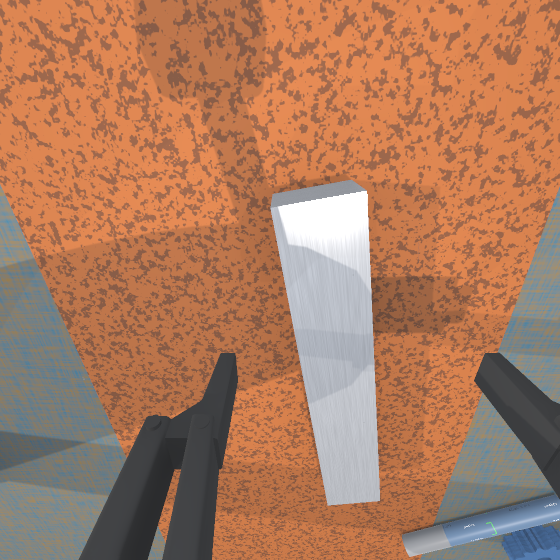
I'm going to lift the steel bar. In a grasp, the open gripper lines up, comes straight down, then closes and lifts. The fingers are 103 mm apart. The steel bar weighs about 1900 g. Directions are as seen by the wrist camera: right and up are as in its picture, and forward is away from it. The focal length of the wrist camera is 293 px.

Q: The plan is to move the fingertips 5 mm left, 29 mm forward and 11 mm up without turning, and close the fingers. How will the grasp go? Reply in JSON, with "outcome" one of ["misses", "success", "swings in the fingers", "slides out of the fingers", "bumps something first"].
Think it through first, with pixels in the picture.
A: Open fingertips: (235, 330) and (431, 330)
Their height above the table: 20 mm
Way in: clear.
The fingers overlap it by 9 mm from their tips.
Width at the pads: 41 mm
Once gripped, the pads press on it about 10° from head-on.
Weight: about 1900 g
Center of mass: (337, 377), 40 mm horizontally from the middle of where it's gripped
That's more twist than the pads can resist.
Answer: {"outcome": "swings in the fingers"}

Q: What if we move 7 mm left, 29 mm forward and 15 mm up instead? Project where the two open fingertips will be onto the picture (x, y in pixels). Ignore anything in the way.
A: (232, 323) and (429, 322)

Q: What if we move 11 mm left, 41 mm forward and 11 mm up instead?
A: (228, 327) and (411, 327)

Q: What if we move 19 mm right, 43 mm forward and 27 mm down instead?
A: (280, 391) and (460, 391)

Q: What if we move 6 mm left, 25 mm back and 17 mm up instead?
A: (208, 338) and (511, 338)
